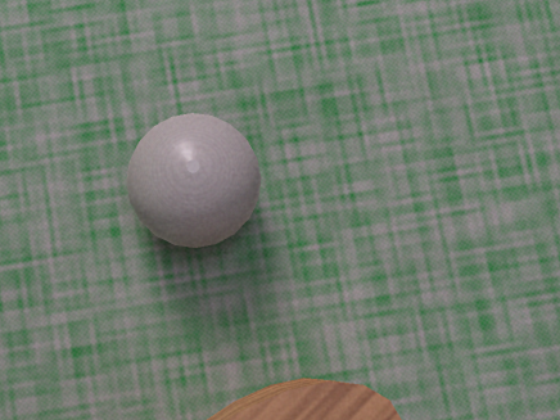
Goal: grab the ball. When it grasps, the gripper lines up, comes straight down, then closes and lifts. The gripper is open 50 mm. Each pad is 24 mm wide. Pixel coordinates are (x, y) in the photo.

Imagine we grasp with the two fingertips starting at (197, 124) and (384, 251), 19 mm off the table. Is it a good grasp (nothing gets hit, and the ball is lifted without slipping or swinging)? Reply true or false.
false
